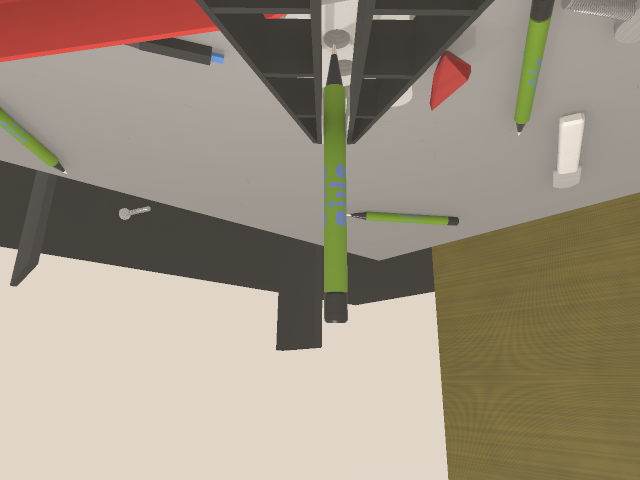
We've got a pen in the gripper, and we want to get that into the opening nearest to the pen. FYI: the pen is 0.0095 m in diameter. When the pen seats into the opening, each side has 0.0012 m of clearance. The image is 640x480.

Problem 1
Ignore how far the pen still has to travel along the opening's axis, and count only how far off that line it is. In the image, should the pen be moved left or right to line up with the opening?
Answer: Right

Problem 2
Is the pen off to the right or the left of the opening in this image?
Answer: The left

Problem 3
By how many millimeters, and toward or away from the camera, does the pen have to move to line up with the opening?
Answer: 1.1 mm toward the camera.

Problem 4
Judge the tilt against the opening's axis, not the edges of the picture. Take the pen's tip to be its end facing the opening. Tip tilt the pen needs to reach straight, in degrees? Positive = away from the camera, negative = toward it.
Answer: +8.7°

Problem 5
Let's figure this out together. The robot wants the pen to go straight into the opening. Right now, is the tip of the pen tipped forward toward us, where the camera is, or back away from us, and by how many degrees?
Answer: Forward toward us, 8.7 degrees.

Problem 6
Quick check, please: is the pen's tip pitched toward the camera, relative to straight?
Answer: Yes
